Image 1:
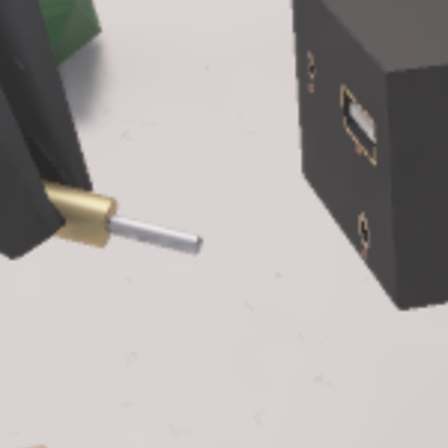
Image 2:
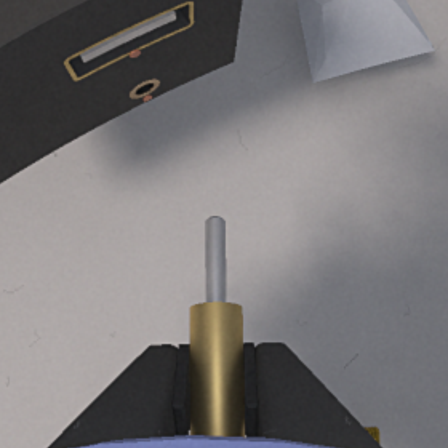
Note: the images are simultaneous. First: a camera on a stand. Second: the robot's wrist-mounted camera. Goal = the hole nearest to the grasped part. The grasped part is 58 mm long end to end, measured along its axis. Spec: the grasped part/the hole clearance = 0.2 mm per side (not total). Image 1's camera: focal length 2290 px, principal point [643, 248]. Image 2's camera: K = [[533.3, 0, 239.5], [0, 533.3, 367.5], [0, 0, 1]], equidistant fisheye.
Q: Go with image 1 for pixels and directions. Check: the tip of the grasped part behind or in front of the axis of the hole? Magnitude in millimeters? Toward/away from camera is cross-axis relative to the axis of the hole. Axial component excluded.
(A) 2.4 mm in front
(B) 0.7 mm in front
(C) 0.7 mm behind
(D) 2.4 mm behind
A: B
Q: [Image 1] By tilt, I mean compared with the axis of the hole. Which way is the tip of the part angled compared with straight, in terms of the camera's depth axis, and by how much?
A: Toward the camera, 20°
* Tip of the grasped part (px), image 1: [200, 246]
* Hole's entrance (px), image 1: [364, 231]
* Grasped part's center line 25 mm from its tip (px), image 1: [73, 214]
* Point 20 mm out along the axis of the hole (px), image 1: [264, 246]
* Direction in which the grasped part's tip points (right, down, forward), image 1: [0.97, 0.24, 0.01]
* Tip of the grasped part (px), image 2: [215, 218]
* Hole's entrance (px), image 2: [144, 88]
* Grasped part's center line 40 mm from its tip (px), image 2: [217, 425]
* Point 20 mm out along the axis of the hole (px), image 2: [187, 167]
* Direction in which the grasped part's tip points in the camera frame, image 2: [-0.02, -0.99, 0.10]
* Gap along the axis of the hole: 32.4 mm
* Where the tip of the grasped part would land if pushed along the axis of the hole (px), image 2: [143, 85]
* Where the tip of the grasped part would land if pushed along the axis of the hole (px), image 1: [363, 221]
